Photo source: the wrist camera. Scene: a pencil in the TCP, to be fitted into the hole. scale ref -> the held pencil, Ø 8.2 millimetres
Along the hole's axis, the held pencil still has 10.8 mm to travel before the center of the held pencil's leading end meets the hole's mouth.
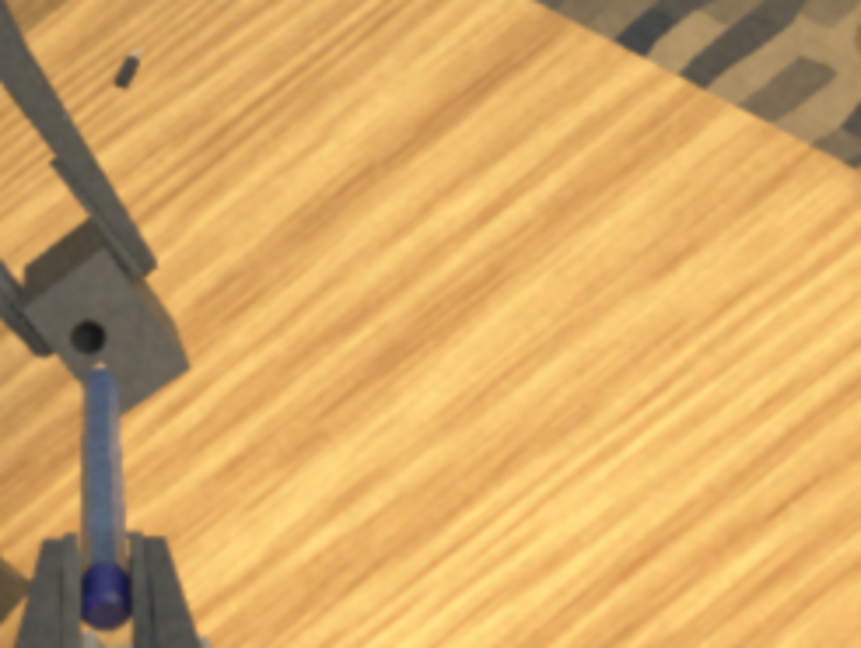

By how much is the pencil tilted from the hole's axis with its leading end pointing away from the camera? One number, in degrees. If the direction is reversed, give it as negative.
-2
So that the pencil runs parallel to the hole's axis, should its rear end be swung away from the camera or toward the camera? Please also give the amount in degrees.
Toward, 2°
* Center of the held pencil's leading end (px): [99, 363]
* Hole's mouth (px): [88, 338]
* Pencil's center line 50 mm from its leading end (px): [101, 468]
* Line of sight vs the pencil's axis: 24°
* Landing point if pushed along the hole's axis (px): [96, 347]
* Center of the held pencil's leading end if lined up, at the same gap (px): [89, 354]
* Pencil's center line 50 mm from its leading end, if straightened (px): [112, 459]
